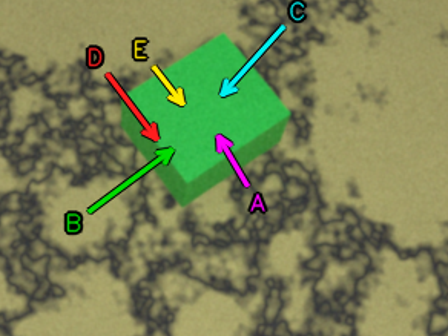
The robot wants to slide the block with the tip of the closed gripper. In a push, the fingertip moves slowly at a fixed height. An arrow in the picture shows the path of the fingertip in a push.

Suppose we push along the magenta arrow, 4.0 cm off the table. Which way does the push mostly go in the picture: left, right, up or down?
up

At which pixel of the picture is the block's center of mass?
(203, 119)

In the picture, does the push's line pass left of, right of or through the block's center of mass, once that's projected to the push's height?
Through it

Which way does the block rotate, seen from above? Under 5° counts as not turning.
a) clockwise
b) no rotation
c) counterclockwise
b
